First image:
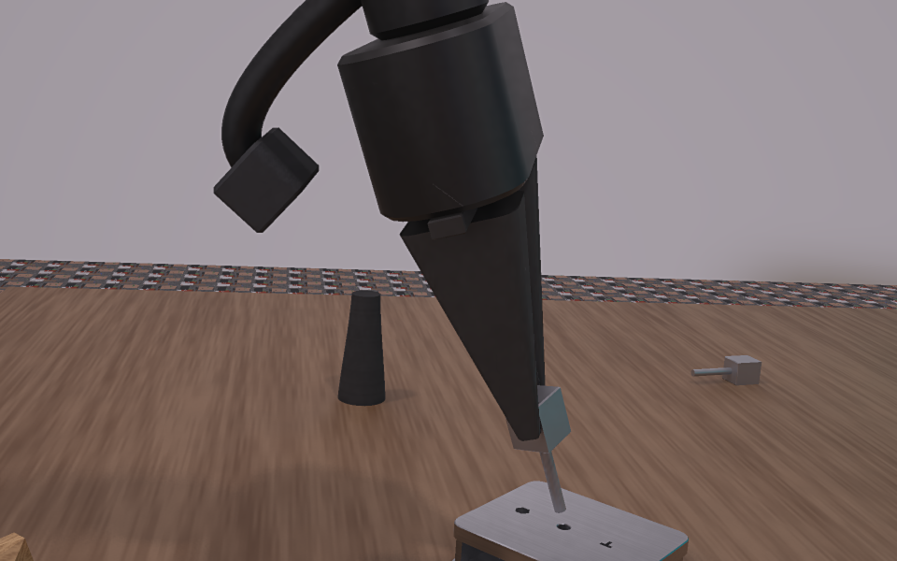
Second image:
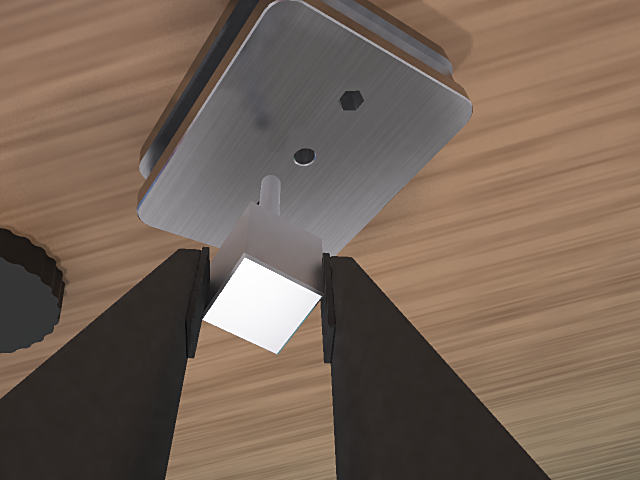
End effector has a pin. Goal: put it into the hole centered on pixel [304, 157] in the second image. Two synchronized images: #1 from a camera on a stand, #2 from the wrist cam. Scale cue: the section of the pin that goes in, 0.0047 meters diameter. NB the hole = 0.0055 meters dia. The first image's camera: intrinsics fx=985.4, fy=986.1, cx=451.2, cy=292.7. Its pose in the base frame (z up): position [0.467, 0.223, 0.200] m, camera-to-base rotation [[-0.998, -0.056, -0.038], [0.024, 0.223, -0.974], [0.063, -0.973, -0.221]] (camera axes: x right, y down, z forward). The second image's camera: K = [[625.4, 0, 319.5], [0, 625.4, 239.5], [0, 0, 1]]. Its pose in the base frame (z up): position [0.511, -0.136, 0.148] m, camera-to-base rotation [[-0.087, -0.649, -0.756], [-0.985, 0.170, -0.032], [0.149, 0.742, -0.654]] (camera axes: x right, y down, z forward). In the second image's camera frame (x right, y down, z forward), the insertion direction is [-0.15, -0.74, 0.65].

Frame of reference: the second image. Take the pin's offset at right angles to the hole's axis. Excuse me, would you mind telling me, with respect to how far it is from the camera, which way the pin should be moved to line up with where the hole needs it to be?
Farther from the camera
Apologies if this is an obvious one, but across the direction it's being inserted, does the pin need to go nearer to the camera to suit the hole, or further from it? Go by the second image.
further
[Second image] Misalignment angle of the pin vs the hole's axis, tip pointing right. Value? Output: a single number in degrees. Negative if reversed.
5
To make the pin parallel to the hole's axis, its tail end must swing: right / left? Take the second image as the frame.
Right
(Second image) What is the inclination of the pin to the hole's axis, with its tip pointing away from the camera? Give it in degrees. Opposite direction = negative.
18
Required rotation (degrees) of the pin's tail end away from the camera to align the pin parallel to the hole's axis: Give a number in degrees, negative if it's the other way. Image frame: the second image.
18
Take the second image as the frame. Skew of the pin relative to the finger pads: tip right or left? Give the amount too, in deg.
0°
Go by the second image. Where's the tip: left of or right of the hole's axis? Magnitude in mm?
Left, 9.5 mm
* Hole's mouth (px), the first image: [563, 526]
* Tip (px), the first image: [560, 509]
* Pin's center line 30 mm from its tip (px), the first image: [543, 442]
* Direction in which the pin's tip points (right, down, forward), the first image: [0.25, 0.92, 0.30]
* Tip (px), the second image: [271, 183]
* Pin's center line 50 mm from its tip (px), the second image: [261, 307]
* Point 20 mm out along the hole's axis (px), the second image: [315, 211]
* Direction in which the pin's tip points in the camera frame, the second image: [-0.03, -0.51, 0.86]
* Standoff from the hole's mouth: 11.7 mm
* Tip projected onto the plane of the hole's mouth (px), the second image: [266, 152]
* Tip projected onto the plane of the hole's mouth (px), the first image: [557, 537]
